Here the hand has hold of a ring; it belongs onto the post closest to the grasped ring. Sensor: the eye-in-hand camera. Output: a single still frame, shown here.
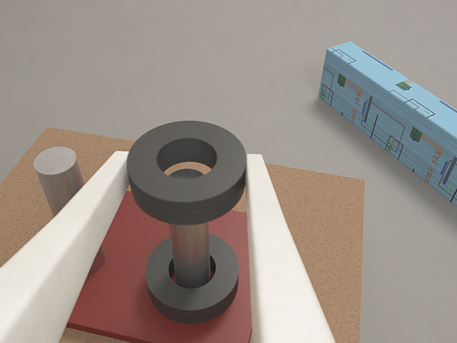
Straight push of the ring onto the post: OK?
Yes. It's lined up and straight, so slide it straight on.
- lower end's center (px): (188, 181)
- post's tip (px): (186, 183)
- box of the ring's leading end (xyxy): [131, 144, 244, 225]
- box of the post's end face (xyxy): [164, 168, 207, 199]
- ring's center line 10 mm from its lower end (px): (187, 161)
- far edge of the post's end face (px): (185, 168)
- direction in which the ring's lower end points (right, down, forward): [-0.01, 0.72, 0.70]
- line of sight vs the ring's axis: 44.6°
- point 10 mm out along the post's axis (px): (184, 163)
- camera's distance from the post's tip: 16.8 cm
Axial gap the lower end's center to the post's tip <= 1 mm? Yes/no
yes
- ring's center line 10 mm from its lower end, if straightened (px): (187, 161)
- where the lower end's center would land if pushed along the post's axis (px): (188, 181)
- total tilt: 0.0°
